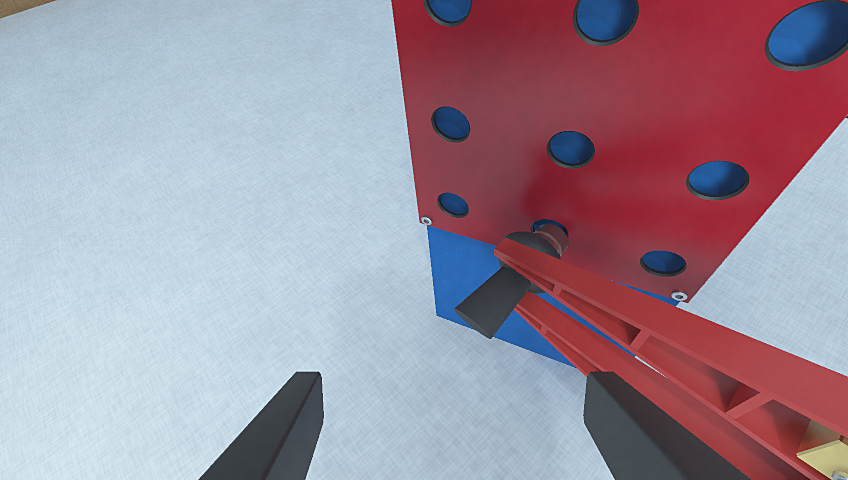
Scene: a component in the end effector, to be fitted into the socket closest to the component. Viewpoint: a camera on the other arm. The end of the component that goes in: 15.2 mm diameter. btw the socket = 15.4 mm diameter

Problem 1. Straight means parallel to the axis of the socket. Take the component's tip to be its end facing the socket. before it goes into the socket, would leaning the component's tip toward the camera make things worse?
yes
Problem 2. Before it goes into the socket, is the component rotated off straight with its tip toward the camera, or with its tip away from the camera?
It's rotated with its tip toward the camera.
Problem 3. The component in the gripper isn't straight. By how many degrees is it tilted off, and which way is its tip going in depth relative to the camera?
2°, tip toward the camera
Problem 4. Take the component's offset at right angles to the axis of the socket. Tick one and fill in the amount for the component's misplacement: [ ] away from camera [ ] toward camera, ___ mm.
Toward camera, 1.4 mm
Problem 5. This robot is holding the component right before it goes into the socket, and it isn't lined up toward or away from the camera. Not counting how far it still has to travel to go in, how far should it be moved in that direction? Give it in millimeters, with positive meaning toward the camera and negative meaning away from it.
-1.4 mm
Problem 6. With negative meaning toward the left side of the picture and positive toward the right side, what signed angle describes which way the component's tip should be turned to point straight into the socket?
-19°
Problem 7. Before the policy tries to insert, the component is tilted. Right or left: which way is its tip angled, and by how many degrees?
Right, 19 degrees
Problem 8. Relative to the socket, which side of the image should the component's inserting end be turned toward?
Left
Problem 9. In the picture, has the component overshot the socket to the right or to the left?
It has overshot to the right.
